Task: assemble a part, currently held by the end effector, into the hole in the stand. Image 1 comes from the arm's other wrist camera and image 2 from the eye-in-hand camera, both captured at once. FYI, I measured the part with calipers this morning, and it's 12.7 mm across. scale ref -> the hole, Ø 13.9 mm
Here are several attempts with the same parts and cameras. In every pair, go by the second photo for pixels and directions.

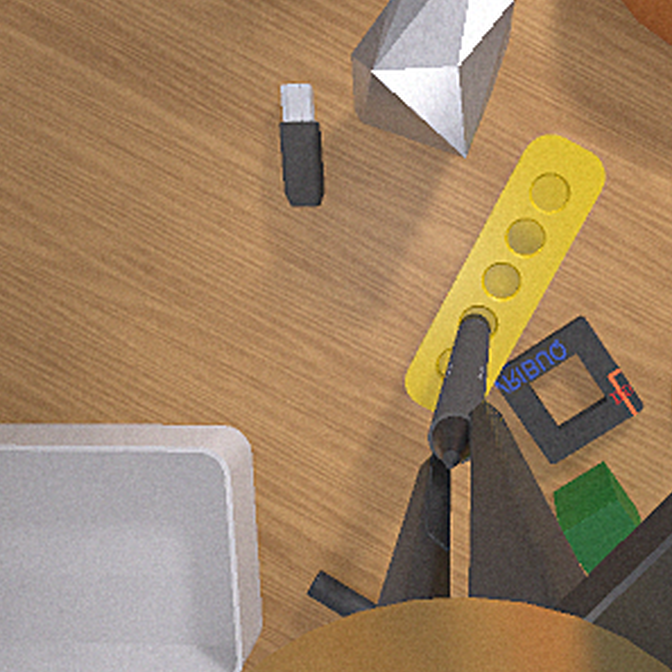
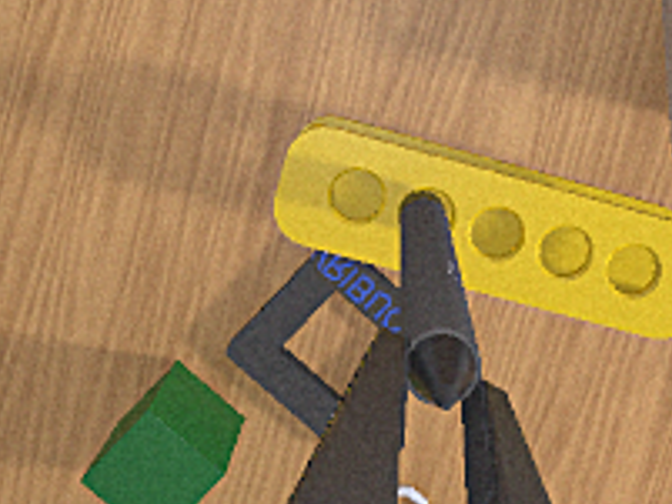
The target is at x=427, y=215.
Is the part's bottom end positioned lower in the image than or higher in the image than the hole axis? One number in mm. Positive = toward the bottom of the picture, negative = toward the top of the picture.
-1

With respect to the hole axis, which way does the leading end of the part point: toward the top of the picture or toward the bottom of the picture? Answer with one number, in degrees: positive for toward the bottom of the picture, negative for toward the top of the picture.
0
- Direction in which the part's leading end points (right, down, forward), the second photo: [-0.04, -0.13, 0.99]

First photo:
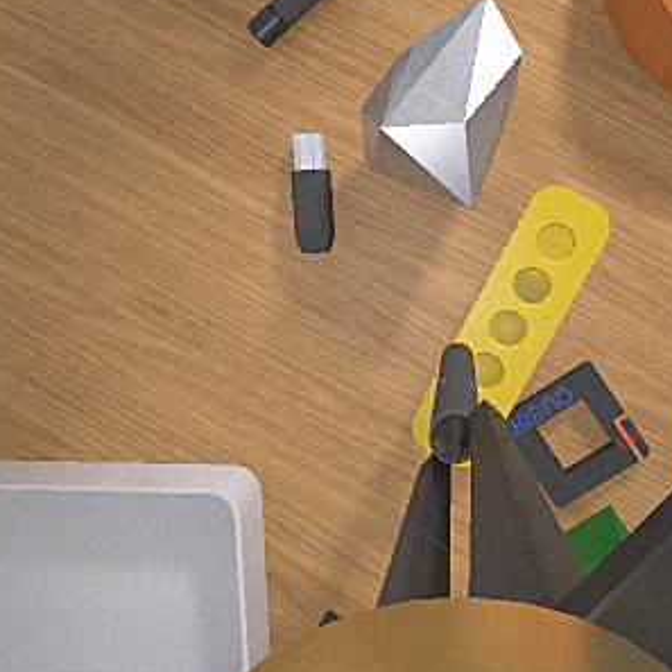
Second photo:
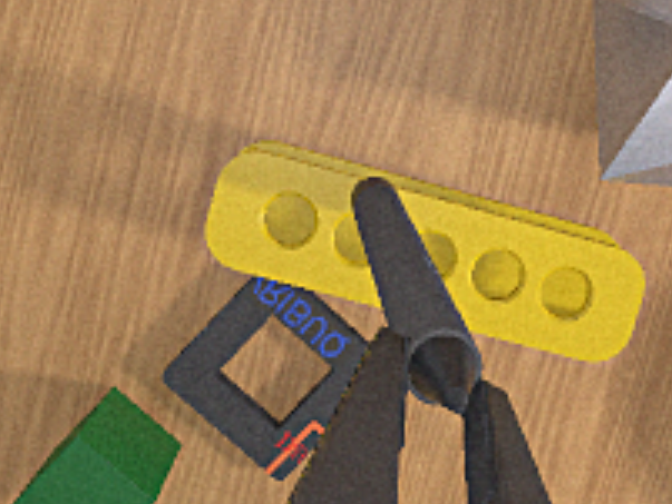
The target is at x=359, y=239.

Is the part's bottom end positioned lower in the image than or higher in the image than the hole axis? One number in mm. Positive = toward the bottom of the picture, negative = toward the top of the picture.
-12

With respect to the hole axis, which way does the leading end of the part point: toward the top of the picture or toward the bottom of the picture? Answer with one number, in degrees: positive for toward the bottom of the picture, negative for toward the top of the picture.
-3
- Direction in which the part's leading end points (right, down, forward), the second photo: [-0.15, -0.17, 0.97]

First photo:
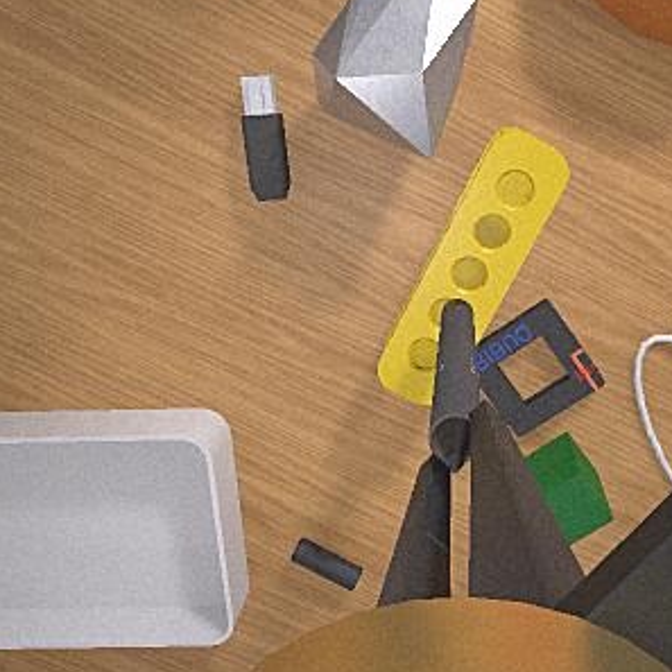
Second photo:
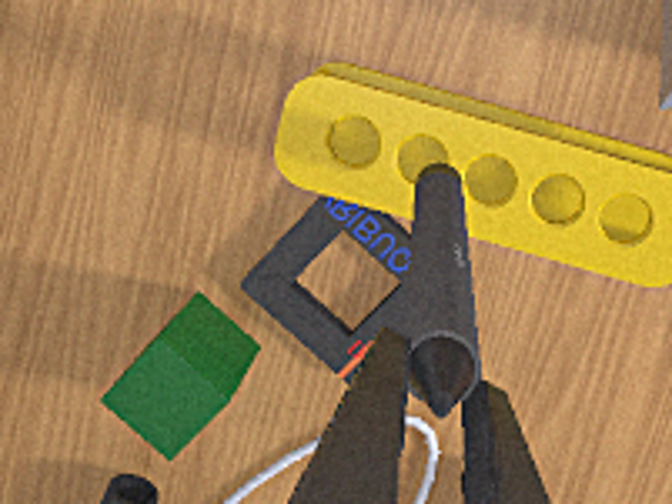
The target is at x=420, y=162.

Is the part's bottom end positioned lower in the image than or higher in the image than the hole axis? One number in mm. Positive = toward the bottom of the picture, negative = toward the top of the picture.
+3

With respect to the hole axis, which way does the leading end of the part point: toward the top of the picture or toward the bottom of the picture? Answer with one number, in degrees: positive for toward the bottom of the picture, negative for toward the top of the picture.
+1
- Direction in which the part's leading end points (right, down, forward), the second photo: [0.00, -0.20, 0.98]

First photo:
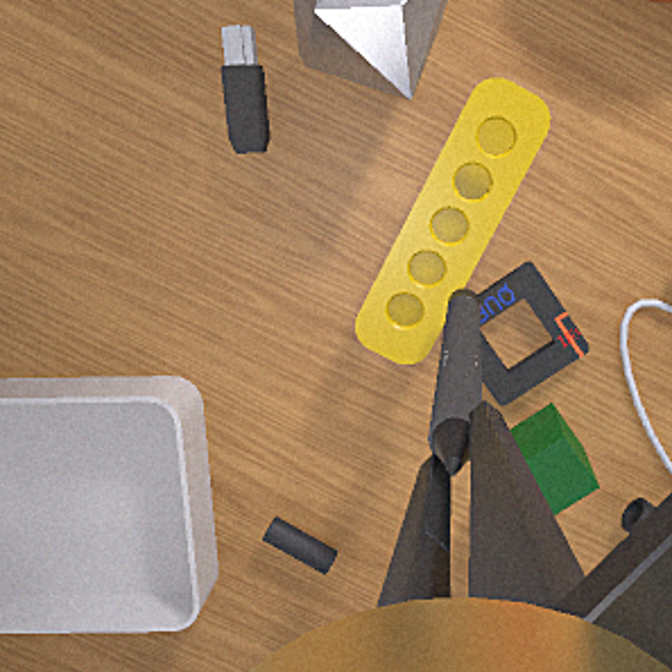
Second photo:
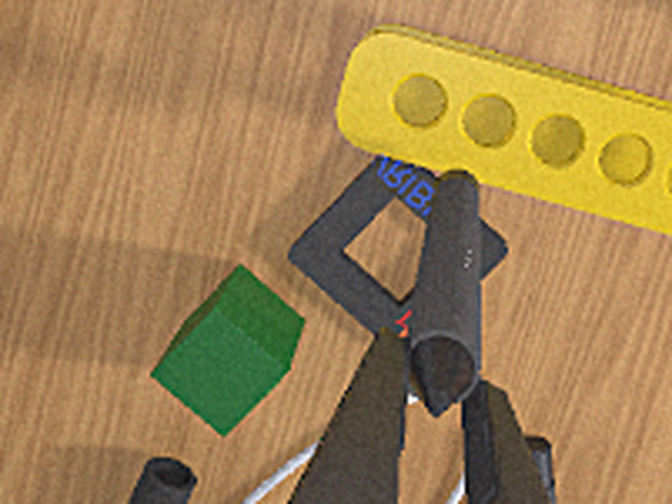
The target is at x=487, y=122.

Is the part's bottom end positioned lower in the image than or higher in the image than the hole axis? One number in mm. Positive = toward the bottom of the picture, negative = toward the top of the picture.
+17

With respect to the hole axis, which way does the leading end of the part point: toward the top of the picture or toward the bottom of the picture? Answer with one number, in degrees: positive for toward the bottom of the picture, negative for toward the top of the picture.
+1
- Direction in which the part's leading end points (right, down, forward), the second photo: [0.04, -0.19, 0.98]

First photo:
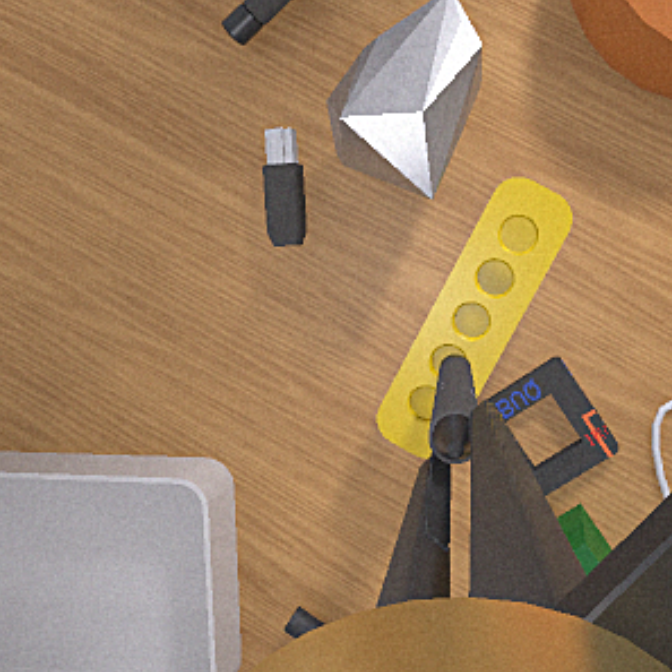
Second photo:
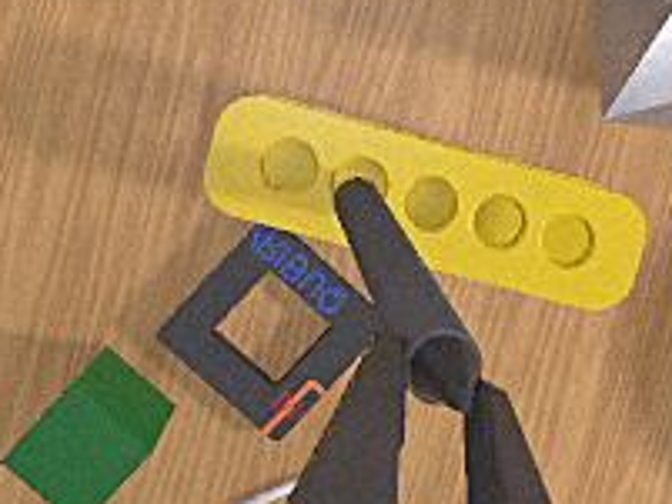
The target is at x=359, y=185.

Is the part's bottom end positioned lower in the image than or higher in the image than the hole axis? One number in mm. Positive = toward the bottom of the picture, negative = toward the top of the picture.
+3

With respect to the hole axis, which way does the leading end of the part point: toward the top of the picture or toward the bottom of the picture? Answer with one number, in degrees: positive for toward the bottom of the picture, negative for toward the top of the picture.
-6
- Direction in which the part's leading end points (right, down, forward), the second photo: [-0.19, -0.17, 0.97]
